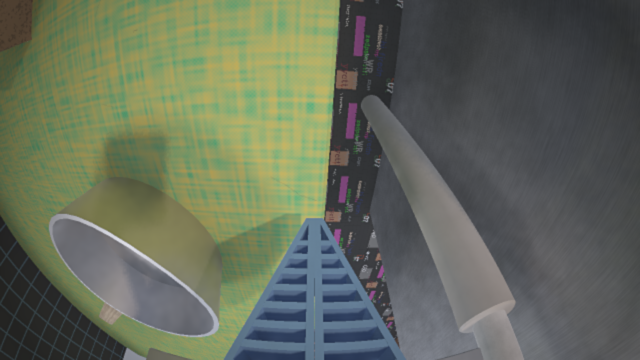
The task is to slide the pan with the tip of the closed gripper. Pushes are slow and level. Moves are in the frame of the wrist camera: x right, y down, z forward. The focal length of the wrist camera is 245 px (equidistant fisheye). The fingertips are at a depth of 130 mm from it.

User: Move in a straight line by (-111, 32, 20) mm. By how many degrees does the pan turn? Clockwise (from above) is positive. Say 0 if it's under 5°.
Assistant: 0

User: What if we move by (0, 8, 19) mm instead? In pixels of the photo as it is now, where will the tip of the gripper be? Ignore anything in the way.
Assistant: (315, 234)
